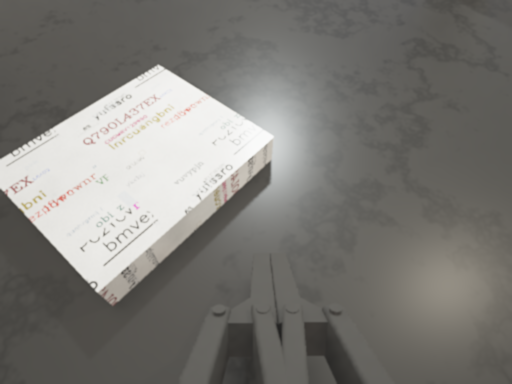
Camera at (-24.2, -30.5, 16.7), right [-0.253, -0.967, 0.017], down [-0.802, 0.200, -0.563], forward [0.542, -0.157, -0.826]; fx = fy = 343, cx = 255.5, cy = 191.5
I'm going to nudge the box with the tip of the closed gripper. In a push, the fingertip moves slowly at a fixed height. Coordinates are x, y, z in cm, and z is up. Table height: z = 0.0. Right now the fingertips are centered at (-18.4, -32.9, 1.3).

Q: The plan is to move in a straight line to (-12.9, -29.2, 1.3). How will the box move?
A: It slides along with almost no turn.

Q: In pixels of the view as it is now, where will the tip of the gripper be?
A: (175, 190)
